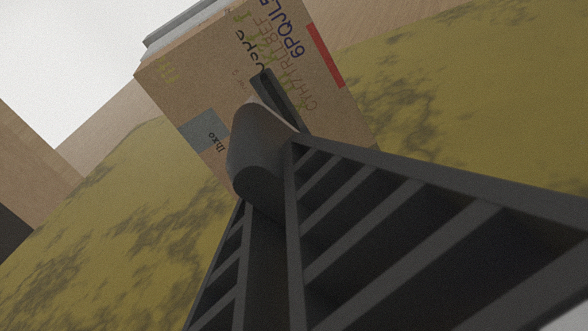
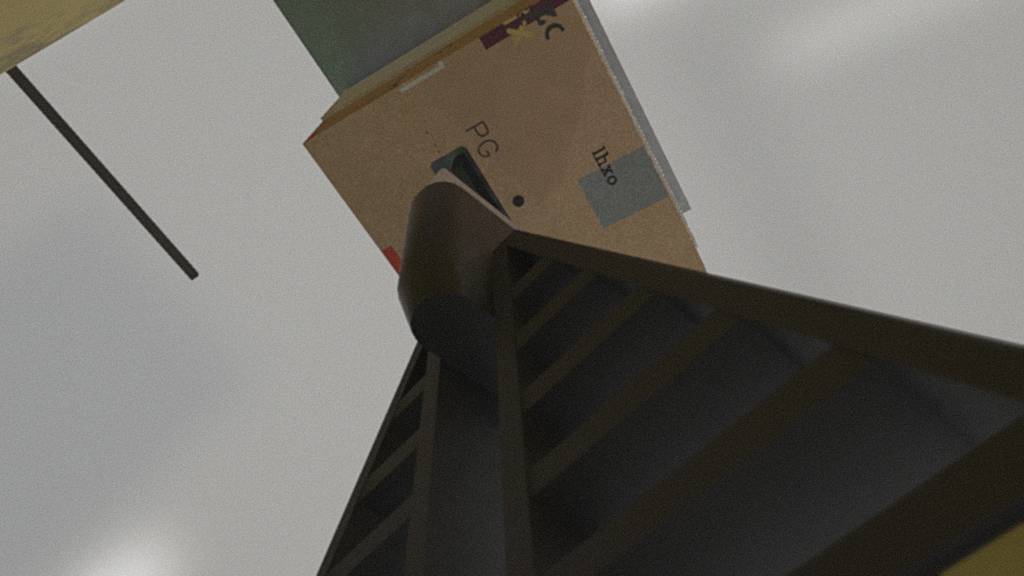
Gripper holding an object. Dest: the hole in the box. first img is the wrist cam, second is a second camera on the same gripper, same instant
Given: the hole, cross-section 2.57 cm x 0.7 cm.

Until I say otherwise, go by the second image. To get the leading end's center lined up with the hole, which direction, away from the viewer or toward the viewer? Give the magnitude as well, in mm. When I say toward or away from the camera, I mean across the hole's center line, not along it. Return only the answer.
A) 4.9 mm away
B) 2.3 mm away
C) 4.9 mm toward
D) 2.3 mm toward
B
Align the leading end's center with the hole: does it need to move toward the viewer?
no
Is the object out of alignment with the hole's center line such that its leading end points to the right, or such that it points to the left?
left
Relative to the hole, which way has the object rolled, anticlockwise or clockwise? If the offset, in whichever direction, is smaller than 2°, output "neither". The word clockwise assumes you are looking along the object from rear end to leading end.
anticlockwise
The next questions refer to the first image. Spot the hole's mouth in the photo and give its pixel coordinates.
(282,109)
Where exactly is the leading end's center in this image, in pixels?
(280,130)
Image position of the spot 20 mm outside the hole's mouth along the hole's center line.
(291,139)
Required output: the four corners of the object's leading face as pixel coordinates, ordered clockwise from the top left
(252,93), (321,149), (306,164), (237,111)
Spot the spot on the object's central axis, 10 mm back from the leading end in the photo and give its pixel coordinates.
(282,147)
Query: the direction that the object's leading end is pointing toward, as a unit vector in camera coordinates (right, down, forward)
[-0.06, -0.49, 0.87]
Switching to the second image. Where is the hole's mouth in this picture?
(486,217)
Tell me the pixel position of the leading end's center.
(492,230)
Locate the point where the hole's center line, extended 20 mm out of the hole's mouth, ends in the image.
(479,272)
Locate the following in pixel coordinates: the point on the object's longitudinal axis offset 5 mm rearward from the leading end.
(493,244)
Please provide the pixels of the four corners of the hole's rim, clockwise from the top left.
(428,164), (464,144), (540,266), (506,283)
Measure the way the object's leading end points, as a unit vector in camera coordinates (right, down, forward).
[-0.06, -0.49, 0.87]
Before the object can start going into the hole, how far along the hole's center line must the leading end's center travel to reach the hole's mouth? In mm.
9.9 mm
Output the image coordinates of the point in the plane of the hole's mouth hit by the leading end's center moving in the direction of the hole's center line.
(495,205)
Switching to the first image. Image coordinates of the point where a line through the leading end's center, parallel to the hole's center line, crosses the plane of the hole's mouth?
(277,116)
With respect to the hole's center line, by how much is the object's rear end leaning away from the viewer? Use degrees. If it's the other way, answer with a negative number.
-1
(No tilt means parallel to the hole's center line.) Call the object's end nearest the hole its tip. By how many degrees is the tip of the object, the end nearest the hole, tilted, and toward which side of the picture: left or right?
4° to the right
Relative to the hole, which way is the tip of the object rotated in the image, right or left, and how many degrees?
Right, 4 degrees
